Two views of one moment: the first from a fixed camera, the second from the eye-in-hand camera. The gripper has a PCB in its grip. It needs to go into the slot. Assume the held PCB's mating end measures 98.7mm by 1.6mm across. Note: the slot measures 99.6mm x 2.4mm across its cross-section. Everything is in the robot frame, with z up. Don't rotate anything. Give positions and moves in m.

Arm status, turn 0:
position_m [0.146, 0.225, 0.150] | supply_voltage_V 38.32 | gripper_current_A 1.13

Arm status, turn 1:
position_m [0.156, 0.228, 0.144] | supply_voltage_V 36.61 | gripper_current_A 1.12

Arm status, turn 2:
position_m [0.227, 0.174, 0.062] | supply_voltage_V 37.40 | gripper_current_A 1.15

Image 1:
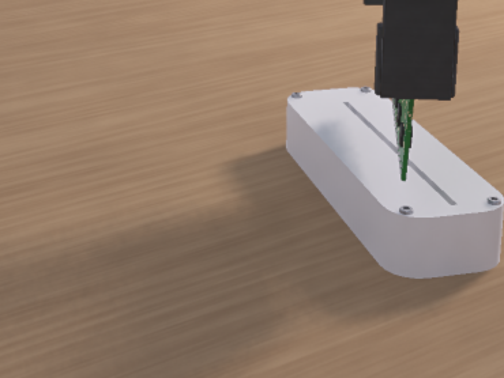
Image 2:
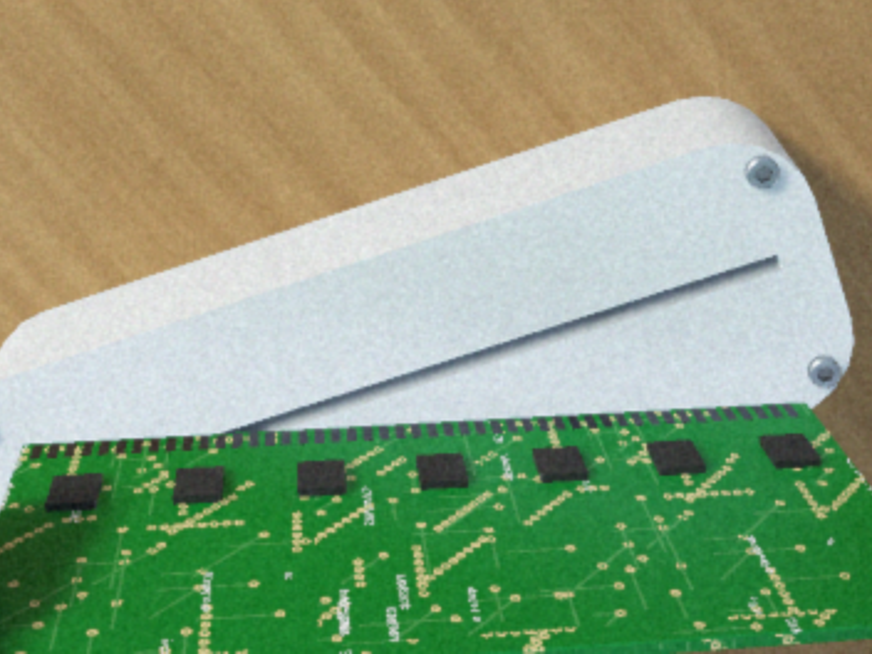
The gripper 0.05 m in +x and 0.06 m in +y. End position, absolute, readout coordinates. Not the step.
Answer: [0.277, 0.234, 0.062]
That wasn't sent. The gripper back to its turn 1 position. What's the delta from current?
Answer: [-0.071, 0.054, 0.082]
